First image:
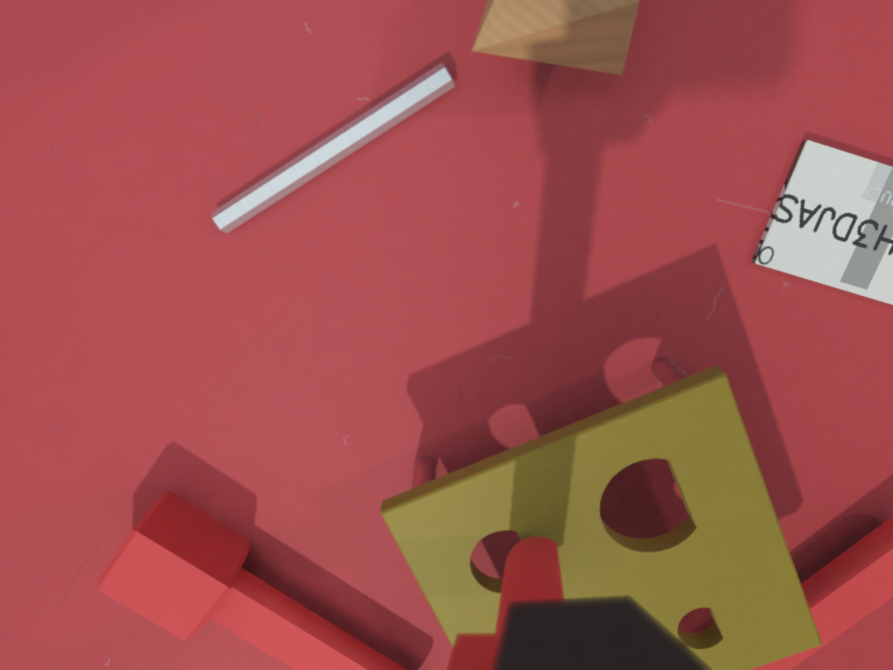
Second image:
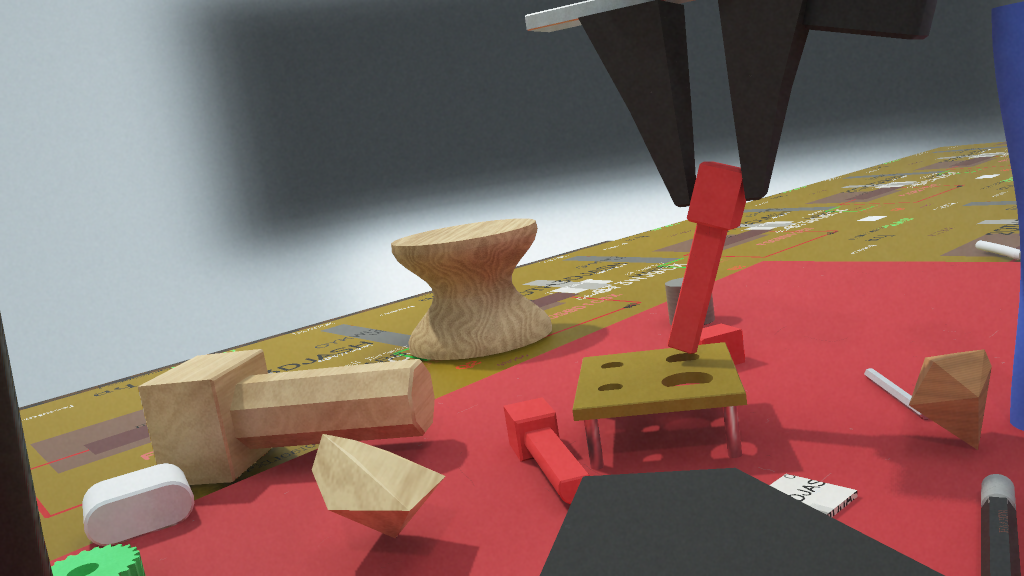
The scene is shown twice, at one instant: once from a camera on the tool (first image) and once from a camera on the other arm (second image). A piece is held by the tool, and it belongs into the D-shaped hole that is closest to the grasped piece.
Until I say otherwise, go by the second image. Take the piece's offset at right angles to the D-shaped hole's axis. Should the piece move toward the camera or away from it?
away
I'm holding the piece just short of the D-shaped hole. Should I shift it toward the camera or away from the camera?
I should shift it away from the camera.
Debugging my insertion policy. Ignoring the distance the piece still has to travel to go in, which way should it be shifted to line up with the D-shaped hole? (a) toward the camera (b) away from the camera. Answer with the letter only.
b
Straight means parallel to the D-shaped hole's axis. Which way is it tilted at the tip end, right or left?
left
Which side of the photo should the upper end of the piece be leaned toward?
The left.
